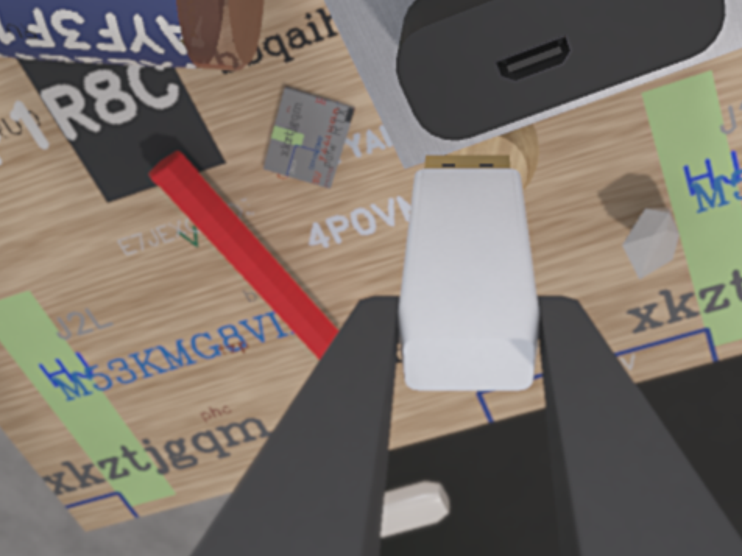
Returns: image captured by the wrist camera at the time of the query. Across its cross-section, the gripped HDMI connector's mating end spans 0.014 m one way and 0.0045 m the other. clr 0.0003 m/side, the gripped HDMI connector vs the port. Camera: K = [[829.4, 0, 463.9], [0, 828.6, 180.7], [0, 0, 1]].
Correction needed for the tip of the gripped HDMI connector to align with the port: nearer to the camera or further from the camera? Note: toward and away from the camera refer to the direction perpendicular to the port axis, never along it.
Nearer

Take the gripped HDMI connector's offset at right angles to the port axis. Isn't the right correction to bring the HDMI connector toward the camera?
Yes

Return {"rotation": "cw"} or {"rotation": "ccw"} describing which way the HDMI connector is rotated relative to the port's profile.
{"rotation": "cw"}

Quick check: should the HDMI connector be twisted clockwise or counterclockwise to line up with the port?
counterclockwise

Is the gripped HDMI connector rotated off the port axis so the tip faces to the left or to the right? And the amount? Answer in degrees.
1° right
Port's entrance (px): (534, 60)
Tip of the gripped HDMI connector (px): (467, 165)
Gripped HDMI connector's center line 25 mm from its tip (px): (468, 244)
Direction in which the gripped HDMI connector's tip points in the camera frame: [0.00, -0.46, 0.89]
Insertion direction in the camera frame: [-0.01, -0.46, 0.89]
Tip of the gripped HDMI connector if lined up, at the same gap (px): (552, 127)
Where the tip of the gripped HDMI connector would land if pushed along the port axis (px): (464, 93)
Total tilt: 1°
